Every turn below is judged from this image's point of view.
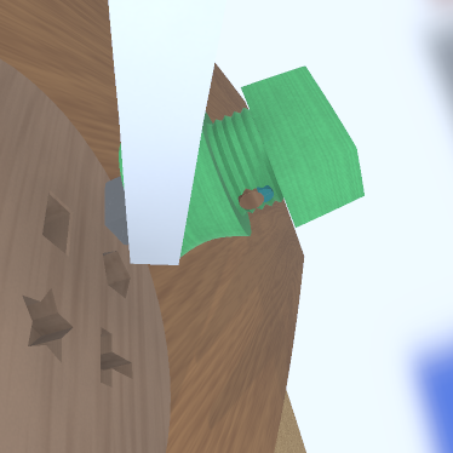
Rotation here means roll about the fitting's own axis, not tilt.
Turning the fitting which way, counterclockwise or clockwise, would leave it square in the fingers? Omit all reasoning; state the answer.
clockwise
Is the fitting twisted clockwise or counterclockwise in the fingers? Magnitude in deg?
7° counterclockwise
